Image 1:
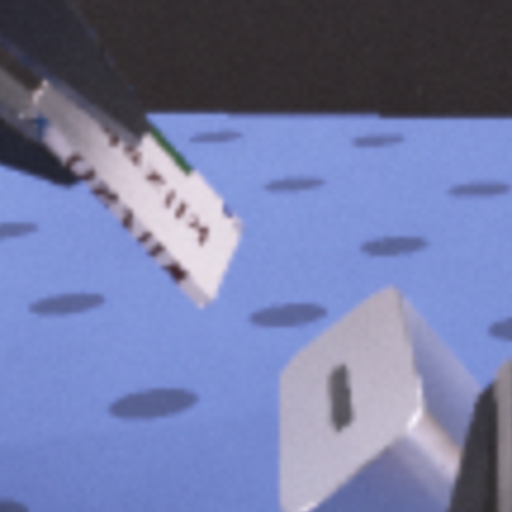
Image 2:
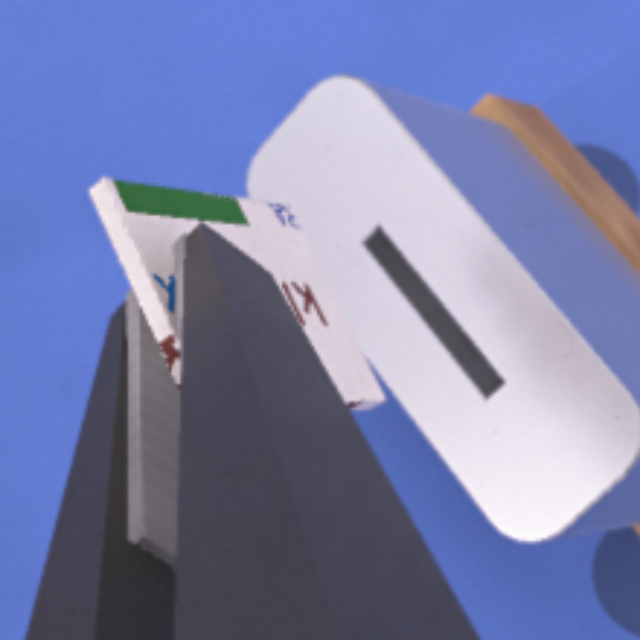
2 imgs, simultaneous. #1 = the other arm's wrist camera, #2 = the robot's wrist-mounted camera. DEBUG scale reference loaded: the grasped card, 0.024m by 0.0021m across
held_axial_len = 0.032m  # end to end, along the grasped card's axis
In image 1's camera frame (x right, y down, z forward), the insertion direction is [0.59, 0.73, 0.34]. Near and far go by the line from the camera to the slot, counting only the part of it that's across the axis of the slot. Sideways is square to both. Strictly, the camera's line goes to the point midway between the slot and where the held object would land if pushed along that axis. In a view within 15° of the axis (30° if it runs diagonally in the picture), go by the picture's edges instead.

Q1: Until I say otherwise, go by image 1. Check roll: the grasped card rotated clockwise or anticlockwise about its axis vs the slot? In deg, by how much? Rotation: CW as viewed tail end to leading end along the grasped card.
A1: clockwise, 12 degrees
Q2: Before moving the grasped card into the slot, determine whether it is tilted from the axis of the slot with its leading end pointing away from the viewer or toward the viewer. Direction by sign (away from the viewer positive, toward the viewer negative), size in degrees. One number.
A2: 1
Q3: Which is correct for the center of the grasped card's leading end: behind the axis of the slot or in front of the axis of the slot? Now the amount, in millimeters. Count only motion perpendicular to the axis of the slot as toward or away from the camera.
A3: 0 mm
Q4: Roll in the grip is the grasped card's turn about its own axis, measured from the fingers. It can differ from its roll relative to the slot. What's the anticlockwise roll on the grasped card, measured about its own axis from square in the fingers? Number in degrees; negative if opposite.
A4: -12
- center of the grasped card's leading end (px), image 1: (223, 266)
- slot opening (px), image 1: (339, 396)
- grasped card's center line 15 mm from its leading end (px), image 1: (144, 178)
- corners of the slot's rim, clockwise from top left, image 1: (327, 373), (345, 359), (352, 420), (332, 435)
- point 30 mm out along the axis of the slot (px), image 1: (190, 226)
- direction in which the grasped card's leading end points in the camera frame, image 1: [0.59, 0.72, 0.36]
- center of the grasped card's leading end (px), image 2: (329, 304)
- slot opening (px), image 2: (430, 310)
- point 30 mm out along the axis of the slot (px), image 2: (293, 298)
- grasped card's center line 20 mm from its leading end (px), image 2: (221, 299)
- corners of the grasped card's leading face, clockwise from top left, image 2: (275, 214), (289, 204), (386, 399), (371, 409)
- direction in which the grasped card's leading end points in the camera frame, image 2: [0.57, 0.04, 0.82]
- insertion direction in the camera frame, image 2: [0.57, 0.06, 0.82]
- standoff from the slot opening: 23 mm
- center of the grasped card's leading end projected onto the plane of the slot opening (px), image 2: (432, 313)
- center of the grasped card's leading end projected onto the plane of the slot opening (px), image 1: (339, 397)
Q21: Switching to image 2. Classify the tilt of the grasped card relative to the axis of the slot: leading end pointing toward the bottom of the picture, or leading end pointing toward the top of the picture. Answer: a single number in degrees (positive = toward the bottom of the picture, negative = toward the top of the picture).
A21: -1
